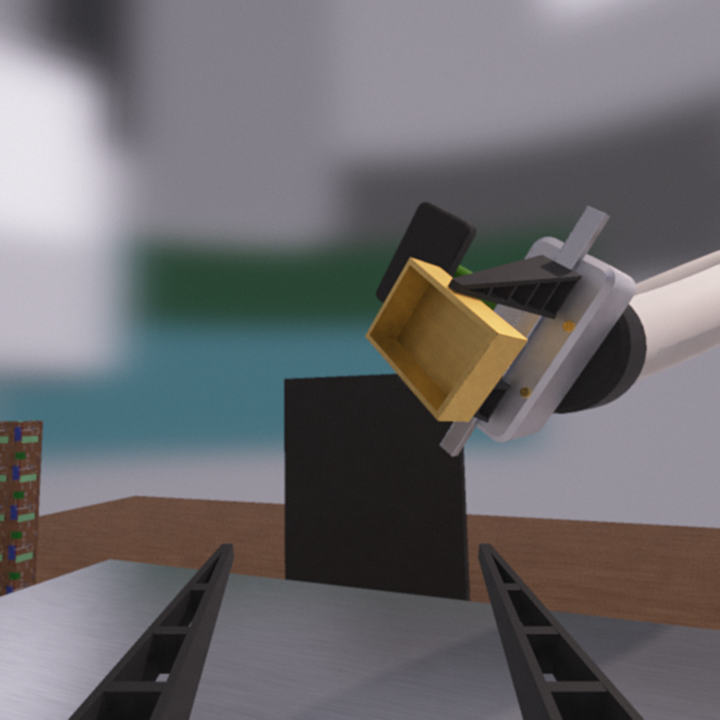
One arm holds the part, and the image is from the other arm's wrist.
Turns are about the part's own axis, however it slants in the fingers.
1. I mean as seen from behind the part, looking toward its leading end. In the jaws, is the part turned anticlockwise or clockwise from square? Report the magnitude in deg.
4° anticlockwise
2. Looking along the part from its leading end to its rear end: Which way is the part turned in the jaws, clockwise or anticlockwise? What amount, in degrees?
4° clockwise
